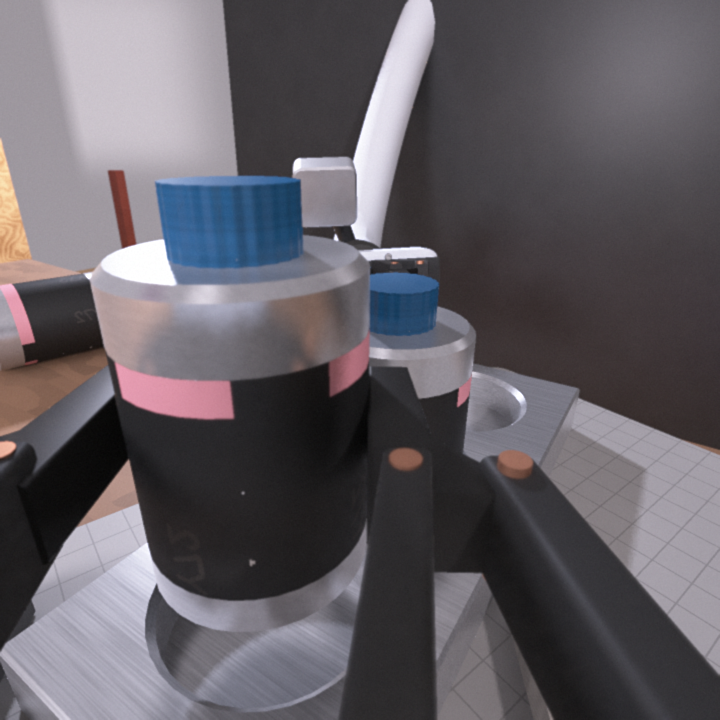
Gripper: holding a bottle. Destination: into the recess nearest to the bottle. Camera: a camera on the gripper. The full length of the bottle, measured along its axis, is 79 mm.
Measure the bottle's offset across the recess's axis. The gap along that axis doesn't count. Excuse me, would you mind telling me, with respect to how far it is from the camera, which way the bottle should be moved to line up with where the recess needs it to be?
Farther from the camera
